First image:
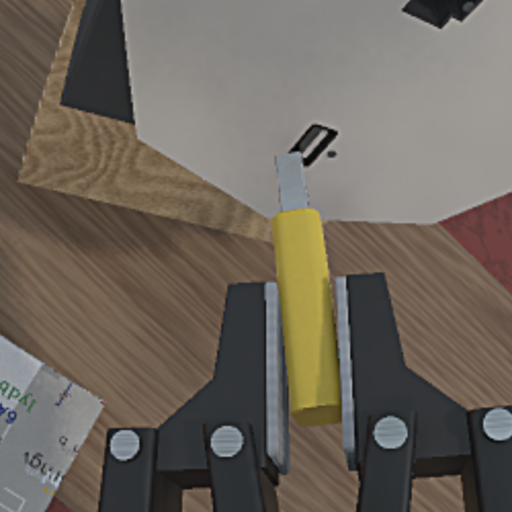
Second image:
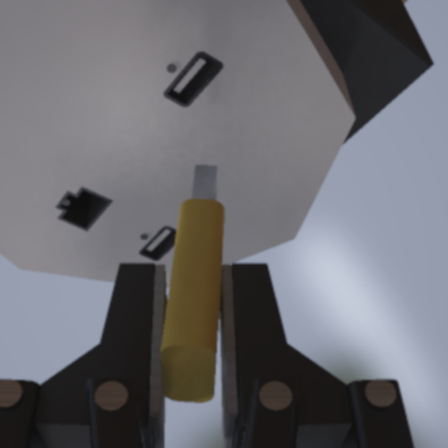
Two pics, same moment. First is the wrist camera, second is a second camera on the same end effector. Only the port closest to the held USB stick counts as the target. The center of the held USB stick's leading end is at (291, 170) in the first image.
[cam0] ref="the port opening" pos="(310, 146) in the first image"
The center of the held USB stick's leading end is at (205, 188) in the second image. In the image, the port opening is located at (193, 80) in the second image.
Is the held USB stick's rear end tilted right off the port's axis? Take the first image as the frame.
yes

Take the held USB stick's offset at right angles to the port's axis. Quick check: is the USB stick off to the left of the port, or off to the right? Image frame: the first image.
It's off to the left.

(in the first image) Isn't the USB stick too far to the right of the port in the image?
No

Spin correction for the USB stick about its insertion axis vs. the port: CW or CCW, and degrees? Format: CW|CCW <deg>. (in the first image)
CW 35

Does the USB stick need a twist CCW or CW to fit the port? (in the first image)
It needs a 35° twist CW.

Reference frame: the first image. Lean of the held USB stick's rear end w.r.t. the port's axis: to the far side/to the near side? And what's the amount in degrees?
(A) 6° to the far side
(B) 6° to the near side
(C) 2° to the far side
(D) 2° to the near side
A

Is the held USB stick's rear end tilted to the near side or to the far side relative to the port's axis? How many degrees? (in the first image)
6° to the far side

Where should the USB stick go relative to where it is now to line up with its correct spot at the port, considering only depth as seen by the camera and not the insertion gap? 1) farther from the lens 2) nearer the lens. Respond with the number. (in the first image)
1

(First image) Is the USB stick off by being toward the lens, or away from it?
Toward the lens, 14.2 mm.
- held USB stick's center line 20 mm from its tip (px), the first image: (303, 269)
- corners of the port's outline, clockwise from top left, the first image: (314, 125), (335, 132), (306, 165), (286, 159)
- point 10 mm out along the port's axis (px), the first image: (312, 184)
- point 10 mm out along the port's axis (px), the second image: (192, 109)
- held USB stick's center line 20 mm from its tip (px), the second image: (199, 258)
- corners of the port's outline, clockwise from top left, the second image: (200, 53), (220, 65), (185, 105), (166, 94)
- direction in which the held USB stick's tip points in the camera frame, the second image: [0.07, -0.70, 0.71]
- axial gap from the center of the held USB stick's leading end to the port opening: 17.1 mm
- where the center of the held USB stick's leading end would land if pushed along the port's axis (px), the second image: (205, 134)
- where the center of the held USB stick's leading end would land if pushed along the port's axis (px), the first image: (289, 101)

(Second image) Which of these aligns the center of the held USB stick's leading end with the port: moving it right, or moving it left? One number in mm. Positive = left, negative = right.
2.6

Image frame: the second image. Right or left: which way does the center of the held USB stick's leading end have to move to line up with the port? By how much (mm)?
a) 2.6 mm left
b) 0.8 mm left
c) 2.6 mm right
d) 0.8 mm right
a

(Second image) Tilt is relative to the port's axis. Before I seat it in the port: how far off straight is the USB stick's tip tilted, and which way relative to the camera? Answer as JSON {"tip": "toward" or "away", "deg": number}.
{"tip": "away", "deg": 6}

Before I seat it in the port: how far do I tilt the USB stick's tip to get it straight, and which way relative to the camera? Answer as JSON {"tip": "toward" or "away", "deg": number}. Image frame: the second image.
{"tip": "toward", "deg": 6}
